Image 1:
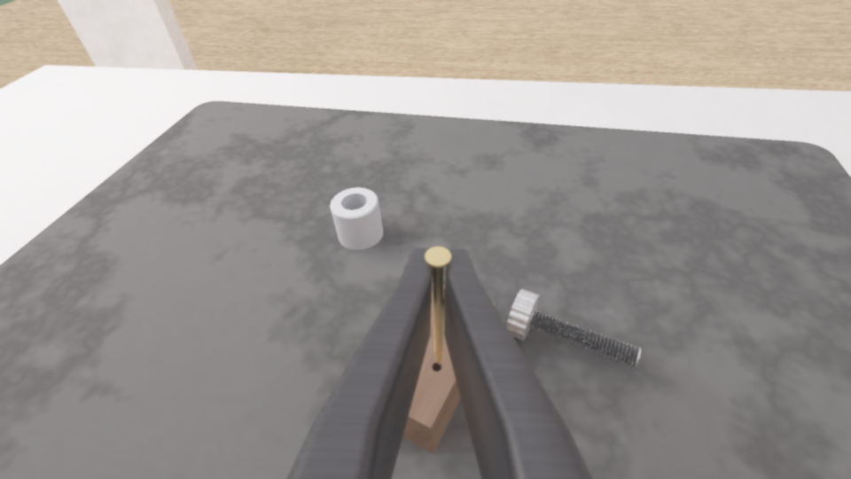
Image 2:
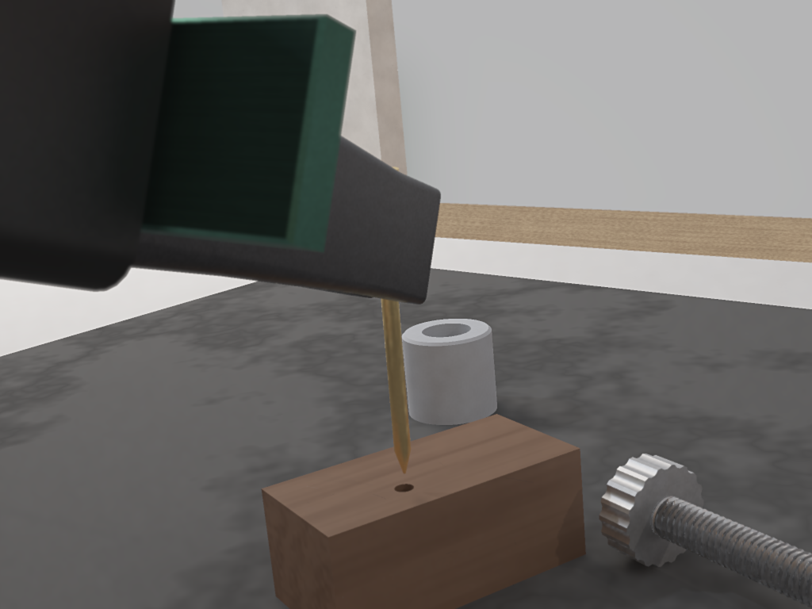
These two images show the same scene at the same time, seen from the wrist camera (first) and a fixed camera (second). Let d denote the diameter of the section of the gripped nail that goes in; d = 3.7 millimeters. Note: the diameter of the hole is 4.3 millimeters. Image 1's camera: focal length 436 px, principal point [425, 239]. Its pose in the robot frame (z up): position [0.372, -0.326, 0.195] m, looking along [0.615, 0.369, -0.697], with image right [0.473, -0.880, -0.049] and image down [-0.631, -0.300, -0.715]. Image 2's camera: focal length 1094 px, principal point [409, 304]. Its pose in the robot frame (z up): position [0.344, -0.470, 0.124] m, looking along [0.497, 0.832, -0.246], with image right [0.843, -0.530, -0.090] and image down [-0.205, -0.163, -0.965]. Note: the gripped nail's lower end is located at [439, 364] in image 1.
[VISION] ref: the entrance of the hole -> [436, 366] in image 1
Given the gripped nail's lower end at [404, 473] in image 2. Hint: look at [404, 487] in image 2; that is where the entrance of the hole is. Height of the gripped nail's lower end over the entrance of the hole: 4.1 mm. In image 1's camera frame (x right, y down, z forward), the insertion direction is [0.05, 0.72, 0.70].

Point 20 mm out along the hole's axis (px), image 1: [435, 340]
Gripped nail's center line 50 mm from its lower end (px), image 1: [438, 288]
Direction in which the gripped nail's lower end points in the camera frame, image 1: [0.03, 0.71, 0.71]
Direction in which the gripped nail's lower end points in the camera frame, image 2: [0.08, 0.96, 0.26]
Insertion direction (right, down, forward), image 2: [0.09, 0.97, 0.25]
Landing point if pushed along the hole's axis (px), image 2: [406, 490]
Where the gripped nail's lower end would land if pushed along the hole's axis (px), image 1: [439, 369]
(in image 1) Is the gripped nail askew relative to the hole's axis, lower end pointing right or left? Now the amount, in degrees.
Left, 1.2 degrees
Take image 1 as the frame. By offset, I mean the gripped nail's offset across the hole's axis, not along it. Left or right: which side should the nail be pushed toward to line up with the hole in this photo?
left
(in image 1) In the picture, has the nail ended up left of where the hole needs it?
No
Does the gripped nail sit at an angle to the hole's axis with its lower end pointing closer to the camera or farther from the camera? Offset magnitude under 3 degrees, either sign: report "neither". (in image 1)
neither
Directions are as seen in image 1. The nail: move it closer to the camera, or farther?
Farther
